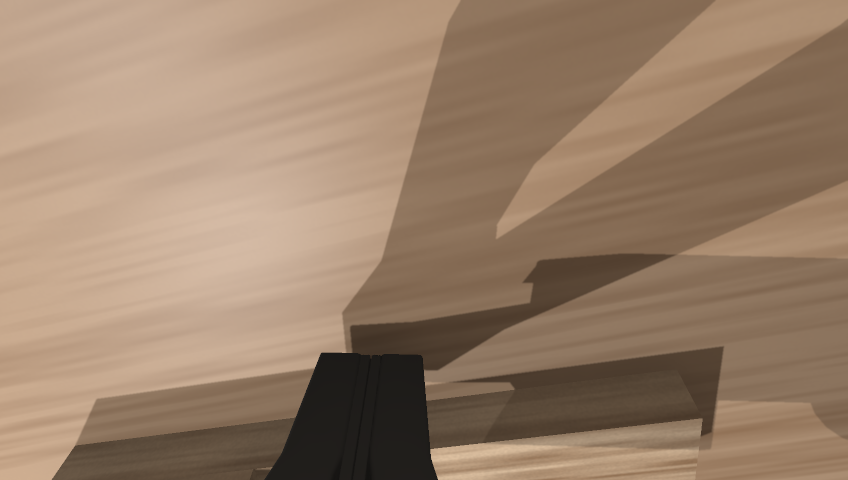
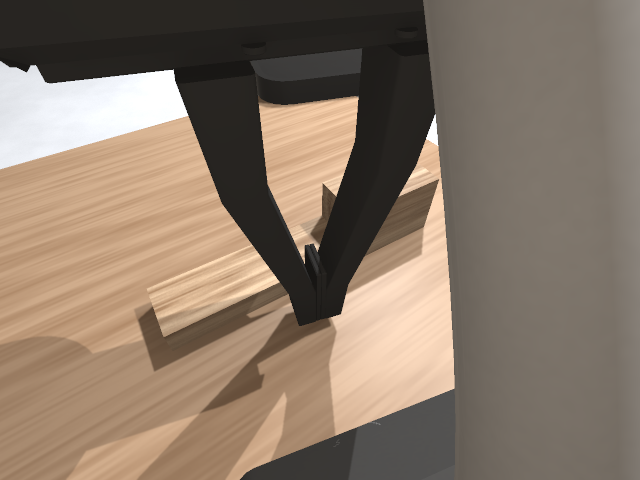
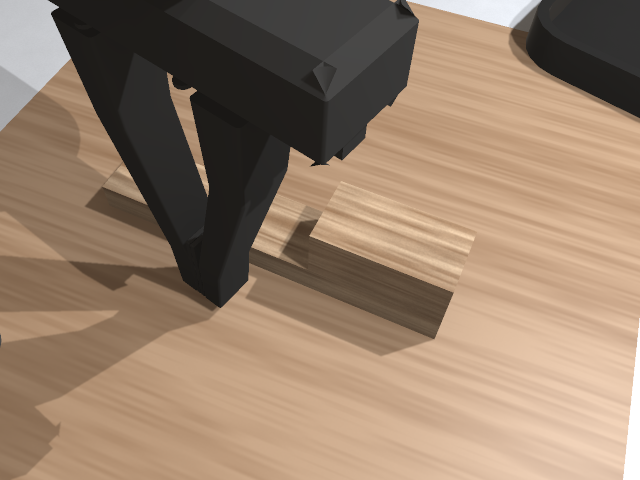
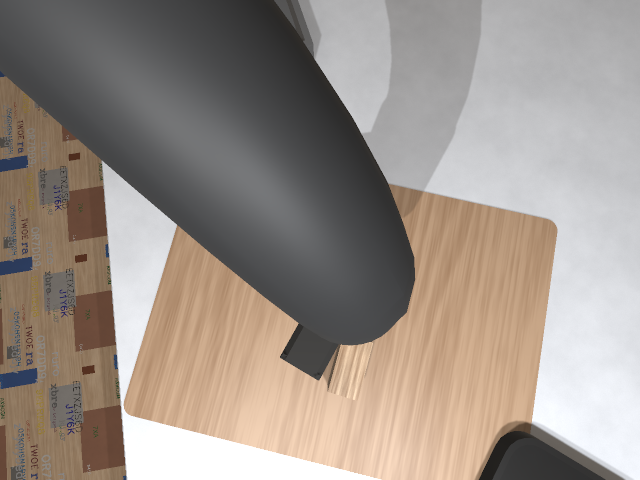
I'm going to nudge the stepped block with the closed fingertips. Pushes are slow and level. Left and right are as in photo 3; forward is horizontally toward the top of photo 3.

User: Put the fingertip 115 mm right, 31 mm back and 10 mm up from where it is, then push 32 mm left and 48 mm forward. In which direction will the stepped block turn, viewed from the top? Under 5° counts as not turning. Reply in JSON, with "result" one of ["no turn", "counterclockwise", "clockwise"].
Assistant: {"result": "counterclockwise"}
